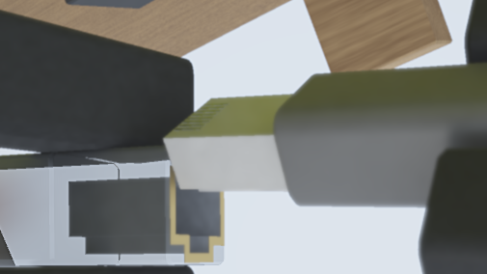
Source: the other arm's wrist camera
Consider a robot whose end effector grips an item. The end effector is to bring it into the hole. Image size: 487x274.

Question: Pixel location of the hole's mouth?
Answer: [198, 208]

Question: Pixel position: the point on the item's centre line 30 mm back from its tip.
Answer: [429, 135]

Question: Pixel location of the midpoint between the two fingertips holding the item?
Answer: [457, 136]

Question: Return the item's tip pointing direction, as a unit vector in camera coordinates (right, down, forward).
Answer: [-0.91, -0.04, 0.40]

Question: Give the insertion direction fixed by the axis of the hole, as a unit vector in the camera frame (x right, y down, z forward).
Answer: [-0.95, 0.01, 0.31]

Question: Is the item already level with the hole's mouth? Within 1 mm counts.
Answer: Yes

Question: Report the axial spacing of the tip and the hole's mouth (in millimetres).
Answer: 0.8 mm

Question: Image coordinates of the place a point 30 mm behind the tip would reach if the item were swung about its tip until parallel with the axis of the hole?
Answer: [436, 127]

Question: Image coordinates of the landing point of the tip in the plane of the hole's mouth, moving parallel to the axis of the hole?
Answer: [188, 142]

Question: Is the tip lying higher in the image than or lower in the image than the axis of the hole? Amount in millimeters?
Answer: Higher, 8.2 mm

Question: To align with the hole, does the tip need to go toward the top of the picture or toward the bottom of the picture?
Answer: Down

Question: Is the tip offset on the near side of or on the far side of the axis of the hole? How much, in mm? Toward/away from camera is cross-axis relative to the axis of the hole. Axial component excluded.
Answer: Near side, 1.5 mm

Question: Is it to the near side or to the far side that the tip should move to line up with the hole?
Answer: Far side

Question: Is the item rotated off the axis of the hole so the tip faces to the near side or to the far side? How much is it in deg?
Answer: Far side, 6°

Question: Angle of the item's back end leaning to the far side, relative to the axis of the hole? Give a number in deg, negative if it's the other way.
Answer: -6

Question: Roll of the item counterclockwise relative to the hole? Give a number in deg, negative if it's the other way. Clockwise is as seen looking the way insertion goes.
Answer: 34

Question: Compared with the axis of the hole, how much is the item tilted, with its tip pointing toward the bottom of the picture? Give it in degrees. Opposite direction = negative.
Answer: -2

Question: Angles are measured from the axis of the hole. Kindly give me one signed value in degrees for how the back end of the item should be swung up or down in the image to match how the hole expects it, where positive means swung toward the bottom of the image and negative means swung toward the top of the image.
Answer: -2°
